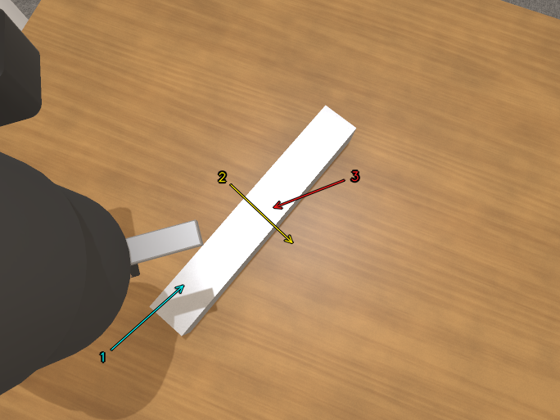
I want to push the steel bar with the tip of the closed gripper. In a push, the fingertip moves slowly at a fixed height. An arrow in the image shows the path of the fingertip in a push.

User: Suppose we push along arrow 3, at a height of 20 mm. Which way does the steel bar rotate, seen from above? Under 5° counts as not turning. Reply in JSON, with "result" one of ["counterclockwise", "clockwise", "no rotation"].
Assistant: {"result": "counterclockwise"}
